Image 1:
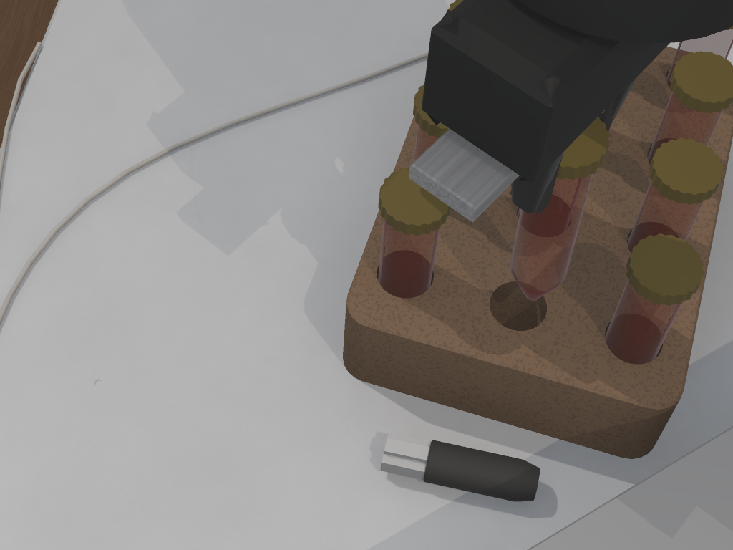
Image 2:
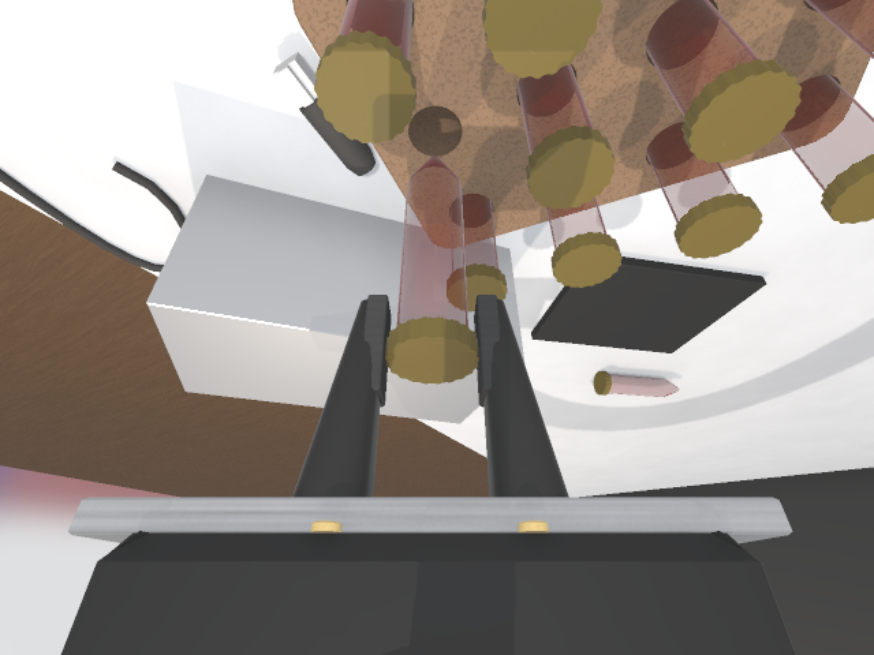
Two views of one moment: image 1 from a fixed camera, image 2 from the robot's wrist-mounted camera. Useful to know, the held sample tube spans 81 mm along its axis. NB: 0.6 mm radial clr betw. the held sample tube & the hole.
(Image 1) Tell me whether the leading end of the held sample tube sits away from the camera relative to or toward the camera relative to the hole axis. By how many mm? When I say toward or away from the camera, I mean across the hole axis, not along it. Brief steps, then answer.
Image 1: tip at (532, 294), hole at (518, 305)
Image 2: tip at (434, 161), hole at (435, 132)
Let g be the gap along the axis, d the offset away from image 1's camera, and s the offset to the right in image 1
s ≈ 3.4 mm
In image 1 it looks 4.7 mm out along the axis: 0.54 g + 0.84 d - 0.01 s = 4.7
In image 2 it looks 9.3 mm out along the axis: 0.53 g - 0.33 d + 0.78 s = 9.3
Solving: g = 11.5 mm, d = -1.7 mm
Final answer: Toward, 1.7 mm
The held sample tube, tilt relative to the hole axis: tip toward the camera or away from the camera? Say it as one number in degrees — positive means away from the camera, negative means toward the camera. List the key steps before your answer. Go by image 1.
If it were straight, the held sample tube would be seen about 33° from end-on
It's seen about 34° from end-on
Its rear end leans 34 - 33 = 1° away from the camera, so its tip points toward the camera
Final answer: -1
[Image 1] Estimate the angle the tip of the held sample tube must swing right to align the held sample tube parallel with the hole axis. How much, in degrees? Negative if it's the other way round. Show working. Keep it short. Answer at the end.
Tip at (532, 294)
50 mm back along its center line: (553, 203)
If it were straight, that would be at (558, 206)
The difference has a component of 5.7 px left
At about 3.42 px/mm, that's 5.7 / 3.42 = 1.7 mm
Its rear end leans asin(1.7 / 50) = 2° that way, so its tip points right
Final answer: -2
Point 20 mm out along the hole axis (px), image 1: (527, 273)
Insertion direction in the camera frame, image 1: [-0.05, 0.54, 0.84]
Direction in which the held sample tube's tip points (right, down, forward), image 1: [-0.02, 0.55, 0.83]
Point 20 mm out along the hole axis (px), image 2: (435, 167)
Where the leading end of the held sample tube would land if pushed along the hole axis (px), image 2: (434, 142)
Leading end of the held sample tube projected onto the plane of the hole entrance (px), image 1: (526, 312)
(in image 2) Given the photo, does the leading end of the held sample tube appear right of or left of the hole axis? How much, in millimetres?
Left, 0.2 mm
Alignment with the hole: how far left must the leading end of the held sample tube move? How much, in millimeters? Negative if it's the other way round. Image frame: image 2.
-0.2
